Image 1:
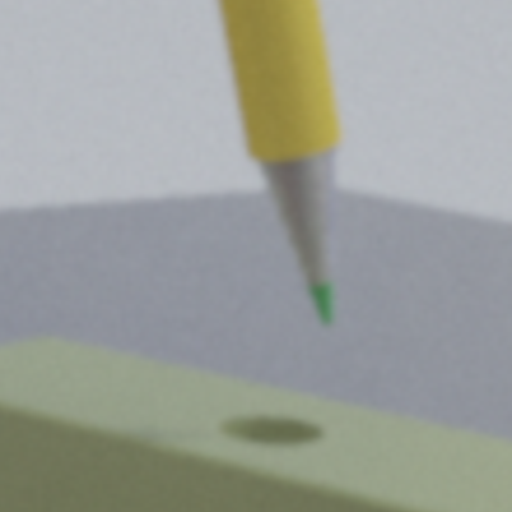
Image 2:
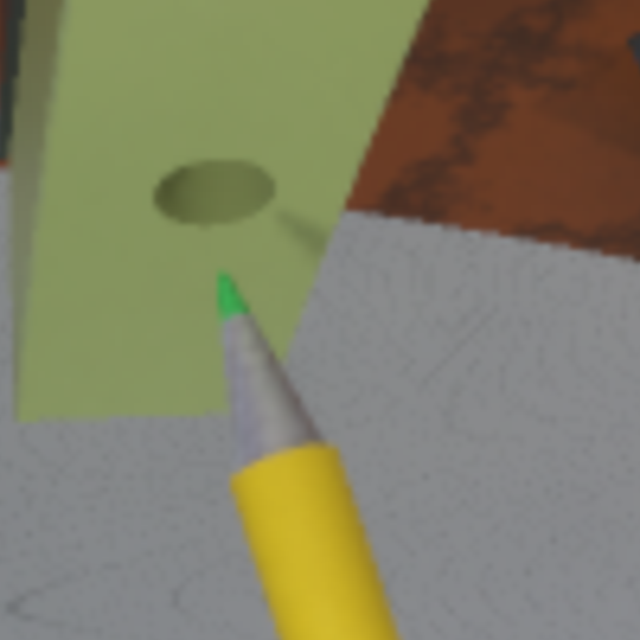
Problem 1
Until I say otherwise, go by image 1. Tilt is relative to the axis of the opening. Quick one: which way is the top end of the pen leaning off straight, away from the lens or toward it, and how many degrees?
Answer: Toward the lens, 8°

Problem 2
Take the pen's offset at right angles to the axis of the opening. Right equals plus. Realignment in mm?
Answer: -4.9 mm

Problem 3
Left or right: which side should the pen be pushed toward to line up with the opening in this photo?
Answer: left

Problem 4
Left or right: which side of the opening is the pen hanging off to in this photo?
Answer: right

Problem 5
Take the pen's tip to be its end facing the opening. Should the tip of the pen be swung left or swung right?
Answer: It should be swung left.

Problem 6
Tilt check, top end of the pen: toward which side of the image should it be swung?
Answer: Right

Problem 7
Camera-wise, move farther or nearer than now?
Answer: Farther

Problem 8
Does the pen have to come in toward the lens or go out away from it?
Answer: out

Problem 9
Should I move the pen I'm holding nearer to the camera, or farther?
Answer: I should move it farther.
